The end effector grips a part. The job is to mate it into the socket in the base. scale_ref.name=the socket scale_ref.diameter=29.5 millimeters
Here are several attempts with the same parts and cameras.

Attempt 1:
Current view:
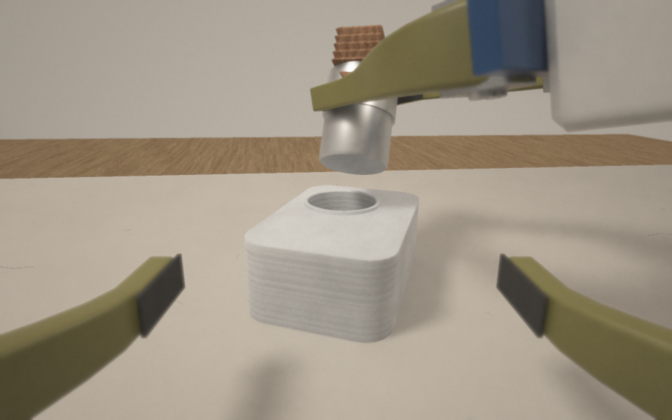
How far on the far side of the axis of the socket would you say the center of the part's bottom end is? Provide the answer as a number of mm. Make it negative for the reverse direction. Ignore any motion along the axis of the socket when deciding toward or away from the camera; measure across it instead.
-4.4
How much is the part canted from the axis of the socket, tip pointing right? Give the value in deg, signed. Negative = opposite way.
-5
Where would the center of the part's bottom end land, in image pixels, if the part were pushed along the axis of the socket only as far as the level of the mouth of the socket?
(351, 202)
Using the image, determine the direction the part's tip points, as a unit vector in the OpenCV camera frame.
[-0.12, 0.98, -0.18]

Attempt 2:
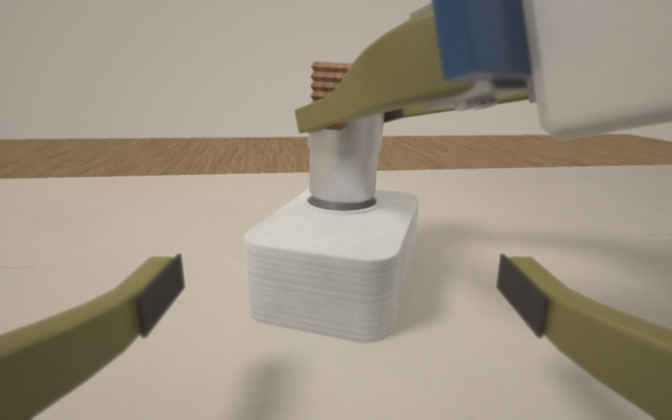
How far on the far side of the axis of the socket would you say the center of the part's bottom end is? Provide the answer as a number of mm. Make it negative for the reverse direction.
0.3
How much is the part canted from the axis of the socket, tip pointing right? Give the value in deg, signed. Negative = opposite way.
-2
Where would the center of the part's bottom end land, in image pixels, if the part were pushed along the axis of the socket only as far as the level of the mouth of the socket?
(341, 199)
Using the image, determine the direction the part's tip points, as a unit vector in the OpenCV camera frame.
[-0.05, 0.94, 0.33]

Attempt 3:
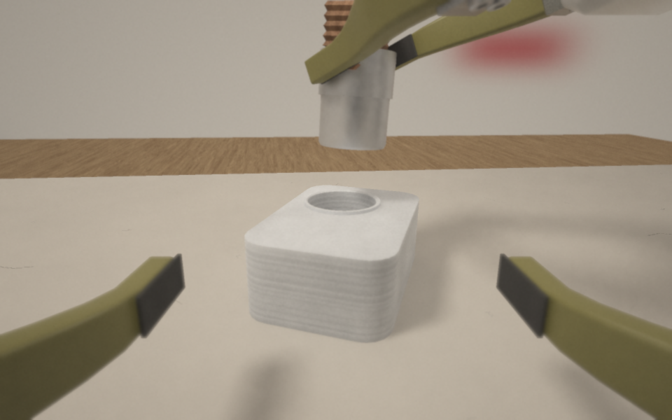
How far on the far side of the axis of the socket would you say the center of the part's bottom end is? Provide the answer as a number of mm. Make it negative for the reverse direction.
4.2
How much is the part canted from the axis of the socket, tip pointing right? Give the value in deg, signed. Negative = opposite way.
-2
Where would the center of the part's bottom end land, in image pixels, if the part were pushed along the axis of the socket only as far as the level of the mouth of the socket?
(350, 197)
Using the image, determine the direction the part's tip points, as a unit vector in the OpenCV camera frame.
[-0.06, 0.96, 0.26]

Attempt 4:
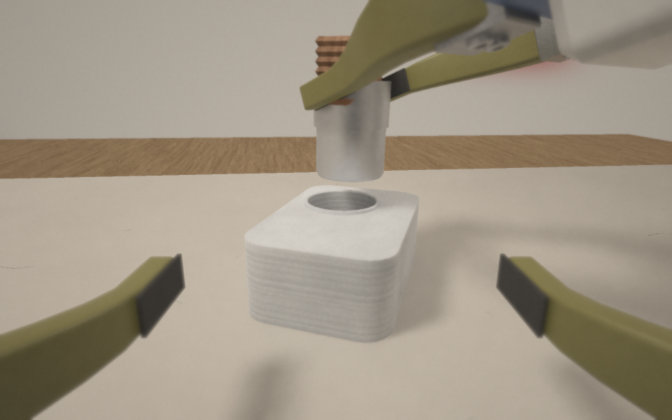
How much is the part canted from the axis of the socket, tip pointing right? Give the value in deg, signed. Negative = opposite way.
0
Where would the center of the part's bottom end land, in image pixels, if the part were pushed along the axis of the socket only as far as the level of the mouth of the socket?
(349, 199)
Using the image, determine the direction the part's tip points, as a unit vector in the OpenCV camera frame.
[-0.01, 0.95, 0.32]
